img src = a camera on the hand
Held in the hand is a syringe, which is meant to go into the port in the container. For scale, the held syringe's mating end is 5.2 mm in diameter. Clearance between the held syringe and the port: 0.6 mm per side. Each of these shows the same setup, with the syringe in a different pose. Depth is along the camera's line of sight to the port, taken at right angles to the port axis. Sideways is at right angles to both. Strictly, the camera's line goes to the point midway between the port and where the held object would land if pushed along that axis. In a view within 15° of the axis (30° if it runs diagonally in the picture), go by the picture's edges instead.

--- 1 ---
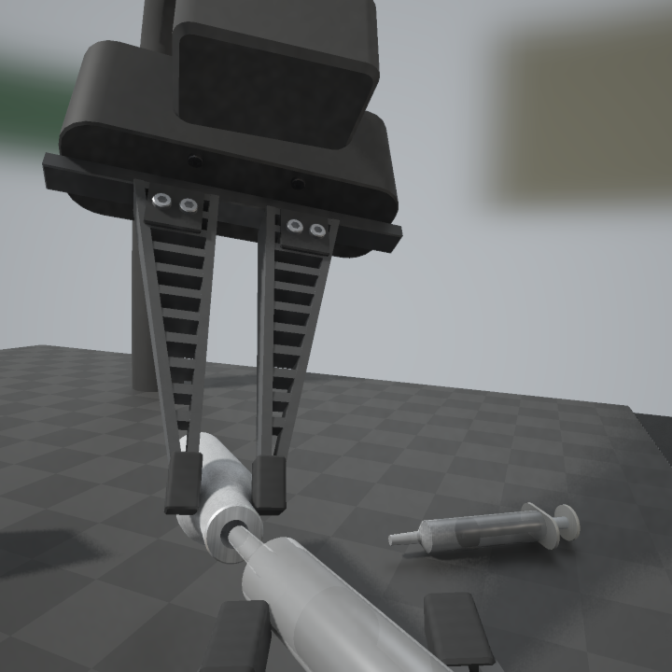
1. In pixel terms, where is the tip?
[237, 535]
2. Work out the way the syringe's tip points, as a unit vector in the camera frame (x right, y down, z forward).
[-0.57, -0.10, 0.81]

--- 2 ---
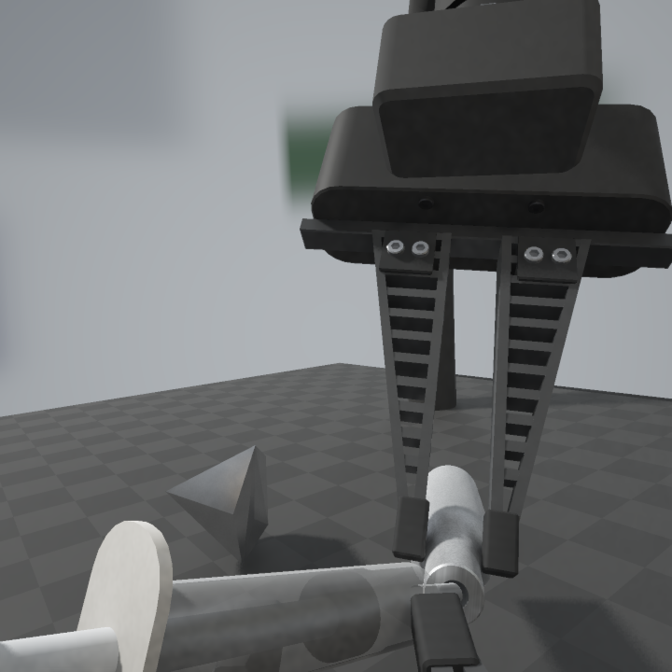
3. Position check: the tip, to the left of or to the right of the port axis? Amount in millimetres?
0.0 mm
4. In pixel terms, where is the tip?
[453, 594]
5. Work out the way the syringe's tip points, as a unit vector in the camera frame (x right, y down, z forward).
[0.65, 0.27, 0.71]

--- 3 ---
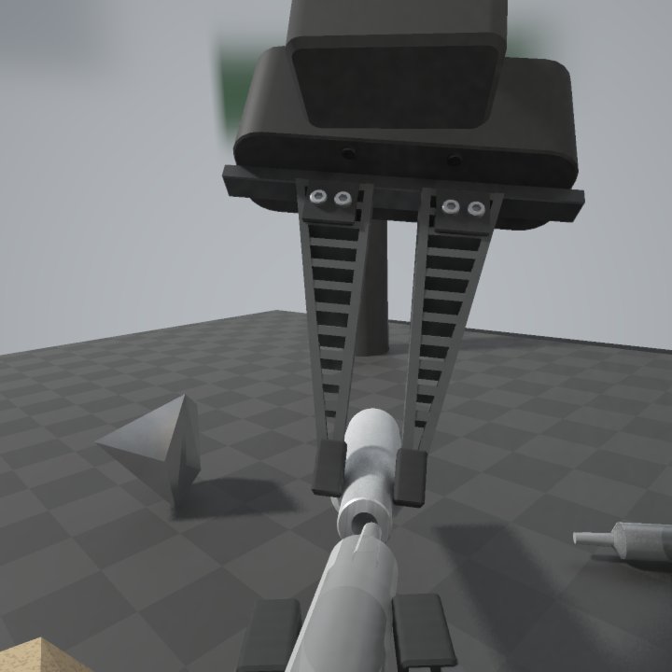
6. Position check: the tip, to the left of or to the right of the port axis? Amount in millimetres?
right, 1.8 mm
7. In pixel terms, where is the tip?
[372, 531]
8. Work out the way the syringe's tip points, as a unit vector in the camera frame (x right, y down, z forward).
[0.17, -0.06, 0.98]

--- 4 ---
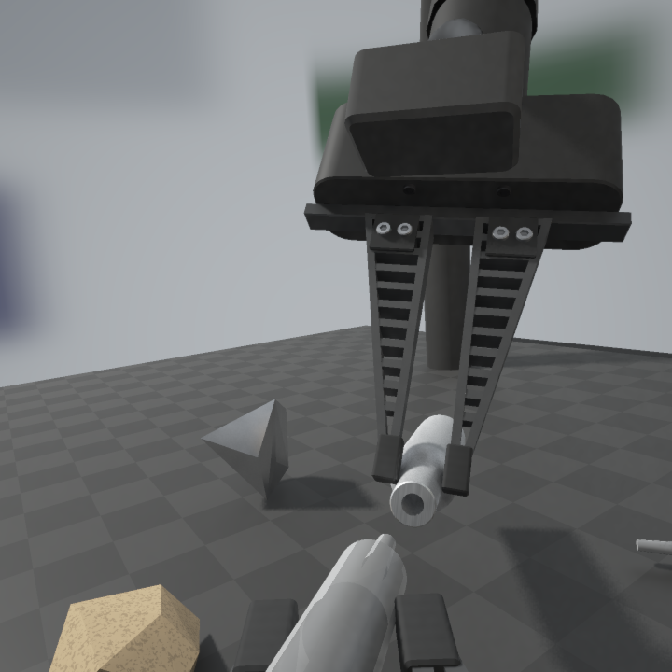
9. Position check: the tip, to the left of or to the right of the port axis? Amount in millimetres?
left, 1.9 mm
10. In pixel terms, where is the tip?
[386, 543]
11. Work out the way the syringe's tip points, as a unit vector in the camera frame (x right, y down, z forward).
[0.26, 0.02, 0.96]

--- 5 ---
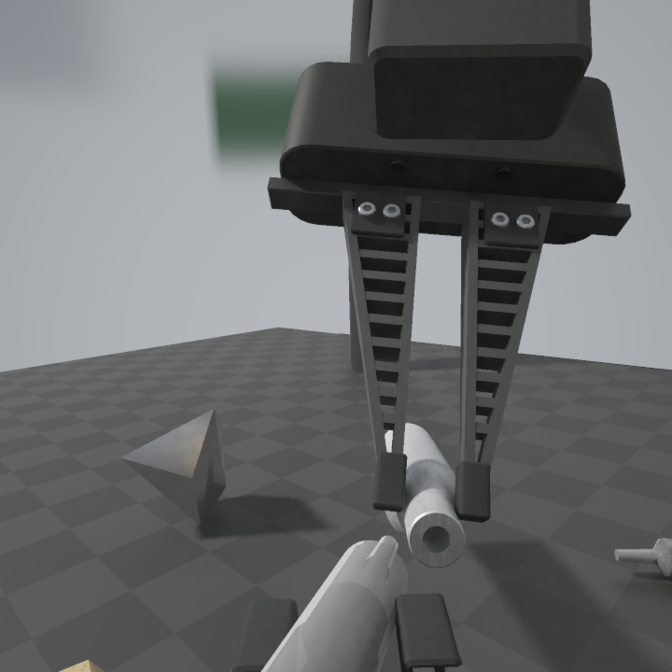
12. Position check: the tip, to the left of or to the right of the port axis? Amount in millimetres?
left, 10.8 mm
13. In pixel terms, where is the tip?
[388, 545]
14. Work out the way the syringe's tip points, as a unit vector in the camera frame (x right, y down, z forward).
[0.28, 0.03, 0.96]

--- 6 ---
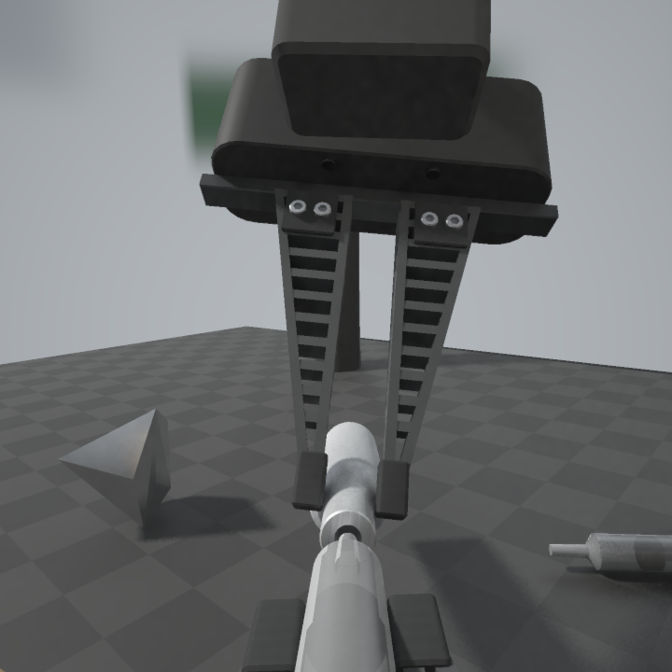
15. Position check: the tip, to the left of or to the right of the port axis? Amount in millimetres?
0.0 mm
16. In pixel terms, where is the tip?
[347, 542]
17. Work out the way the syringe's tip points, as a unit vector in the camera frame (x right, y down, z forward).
[0.03, 0.03, 1.00]

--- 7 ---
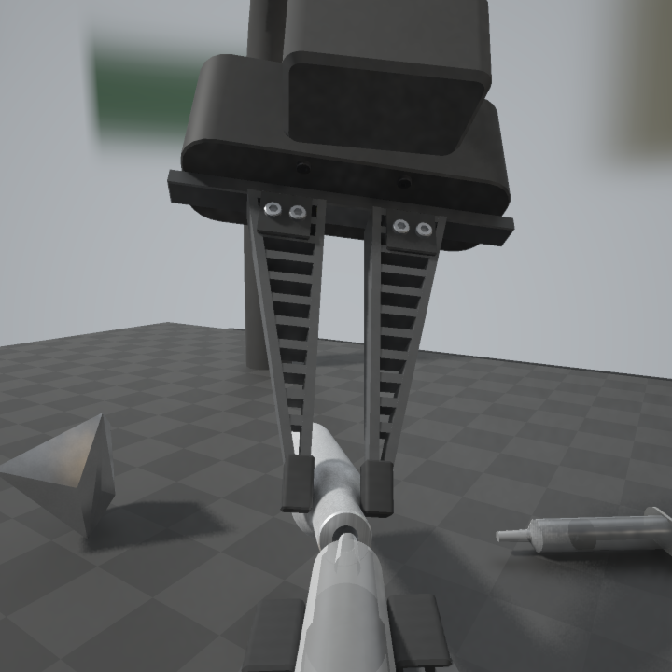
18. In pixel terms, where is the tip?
[347, 542]
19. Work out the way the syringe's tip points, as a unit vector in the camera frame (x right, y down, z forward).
[0.03, 0.03, 1.00]
